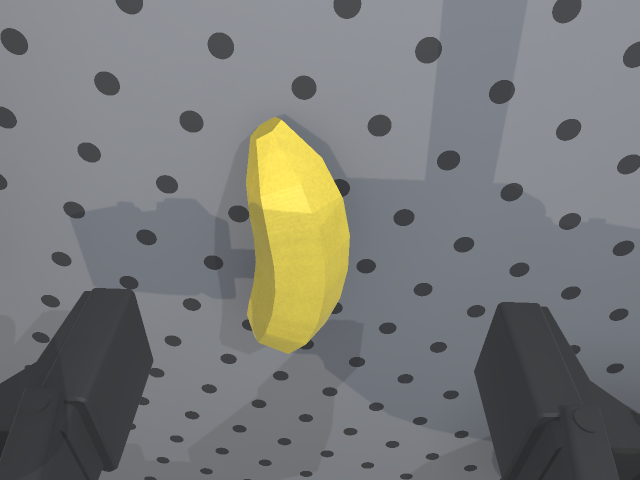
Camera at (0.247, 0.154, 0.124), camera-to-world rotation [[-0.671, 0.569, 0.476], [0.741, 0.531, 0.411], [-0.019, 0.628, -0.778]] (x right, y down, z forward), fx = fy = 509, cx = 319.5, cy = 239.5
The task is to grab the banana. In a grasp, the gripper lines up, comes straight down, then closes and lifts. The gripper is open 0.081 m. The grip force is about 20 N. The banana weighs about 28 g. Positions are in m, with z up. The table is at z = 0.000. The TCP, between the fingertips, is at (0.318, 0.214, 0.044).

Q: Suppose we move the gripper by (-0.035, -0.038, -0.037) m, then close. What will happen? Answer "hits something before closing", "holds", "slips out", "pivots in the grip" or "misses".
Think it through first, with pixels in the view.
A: Open fingertips: (123, 58) and (472, 70)
Their height above the table: 0.007 m
Way in: clear.
Between the pads: nothing. They close 0.005 m to the side of it.
Answer: misses

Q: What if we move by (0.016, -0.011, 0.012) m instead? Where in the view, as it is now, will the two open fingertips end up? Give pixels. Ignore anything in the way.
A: (51, 382) and (409, 394)

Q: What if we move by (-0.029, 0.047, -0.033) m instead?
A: (363, 267) and (633, 276)
